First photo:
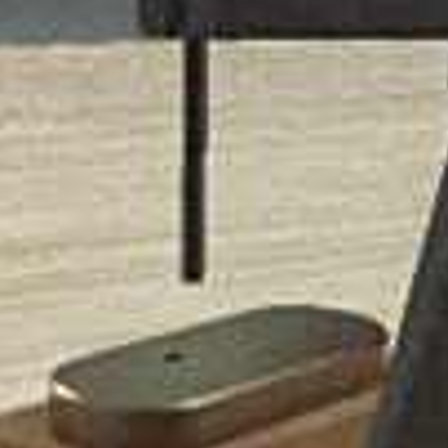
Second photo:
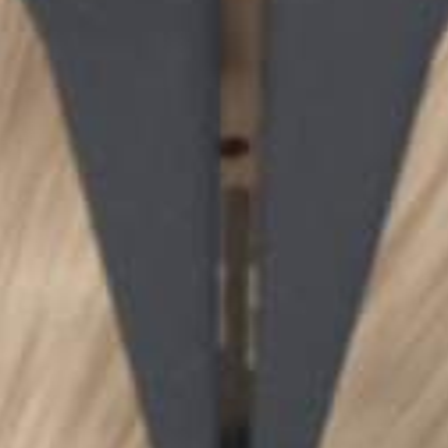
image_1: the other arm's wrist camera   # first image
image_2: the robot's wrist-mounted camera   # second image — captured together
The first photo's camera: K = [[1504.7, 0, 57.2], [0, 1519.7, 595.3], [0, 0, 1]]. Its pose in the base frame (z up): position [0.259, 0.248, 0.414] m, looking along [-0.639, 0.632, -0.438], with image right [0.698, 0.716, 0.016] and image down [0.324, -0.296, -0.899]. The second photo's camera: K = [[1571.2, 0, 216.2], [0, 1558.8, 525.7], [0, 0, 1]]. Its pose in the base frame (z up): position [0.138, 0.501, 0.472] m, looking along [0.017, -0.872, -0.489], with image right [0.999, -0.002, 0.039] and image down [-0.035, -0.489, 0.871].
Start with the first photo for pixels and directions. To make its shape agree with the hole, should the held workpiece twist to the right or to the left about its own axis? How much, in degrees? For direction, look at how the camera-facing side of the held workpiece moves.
Can't tell exactly from this view: probably between 9.0 degrees left and 25.0 degrees right. A closer look or another angle would help.

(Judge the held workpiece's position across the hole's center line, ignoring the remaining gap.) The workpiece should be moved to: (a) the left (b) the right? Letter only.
a

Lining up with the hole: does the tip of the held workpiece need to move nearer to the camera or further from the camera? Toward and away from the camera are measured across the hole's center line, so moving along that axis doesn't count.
Nearer

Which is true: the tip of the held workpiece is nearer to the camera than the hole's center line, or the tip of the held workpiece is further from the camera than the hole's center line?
Further

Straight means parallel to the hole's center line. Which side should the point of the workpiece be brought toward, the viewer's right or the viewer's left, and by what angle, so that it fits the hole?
The viewer's left, 2.3°

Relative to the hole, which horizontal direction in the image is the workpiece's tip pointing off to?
Right

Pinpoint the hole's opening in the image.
[174, 356]

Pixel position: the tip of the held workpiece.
[192, 283]

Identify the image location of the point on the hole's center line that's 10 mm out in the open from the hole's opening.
[178, 272]

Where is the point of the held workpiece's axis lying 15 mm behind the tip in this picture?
[194, 151]

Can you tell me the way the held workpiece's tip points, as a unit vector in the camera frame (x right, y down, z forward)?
[0.02, 0.92, 0.40]

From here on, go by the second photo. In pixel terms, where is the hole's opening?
[234, 148]

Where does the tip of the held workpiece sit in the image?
[238, 193]

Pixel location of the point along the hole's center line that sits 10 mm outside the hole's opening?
[238, 224]

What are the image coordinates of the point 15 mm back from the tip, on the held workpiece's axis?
[236, 316]

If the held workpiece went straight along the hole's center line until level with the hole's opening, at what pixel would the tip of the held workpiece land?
[234, 130]

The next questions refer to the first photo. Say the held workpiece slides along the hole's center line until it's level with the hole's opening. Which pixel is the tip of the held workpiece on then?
[188, 351]
